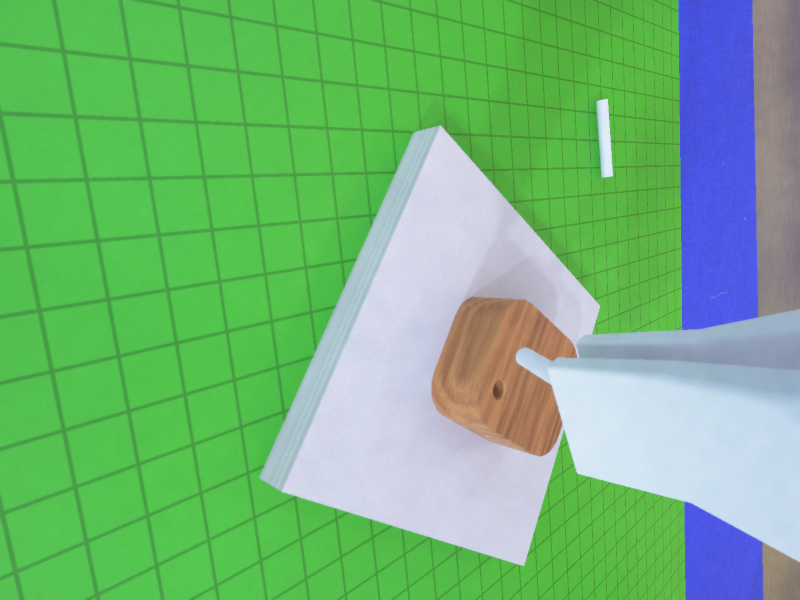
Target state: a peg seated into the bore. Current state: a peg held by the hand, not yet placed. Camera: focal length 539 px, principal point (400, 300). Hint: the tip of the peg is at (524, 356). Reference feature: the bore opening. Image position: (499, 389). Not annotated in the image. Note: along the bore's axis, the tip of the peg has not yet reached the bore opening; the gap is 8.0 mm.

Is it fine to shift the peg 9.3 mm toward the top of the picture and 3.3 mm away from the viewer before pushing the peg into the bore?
No. That move goes the wrong way. Swing the peg's rear end 14° toward the top of the picture and 25° away from the viewer, pivoting on its tip. Shift the peg 9.3 mm toward the bottom of the picture and 3.3 mm away from the viewer. Then slide it straight in.
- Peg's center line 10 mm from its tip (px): (545, 369)
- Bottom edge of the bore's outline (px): (497, 398)
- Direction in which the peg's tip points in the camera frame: [-0.27, -0.20, 0.94]
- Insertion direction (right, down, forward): [-0.68, -0.05, 0.73]
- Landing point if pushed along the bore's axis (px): (497, 352)
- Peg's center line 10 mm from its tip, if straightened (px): (561, 361)
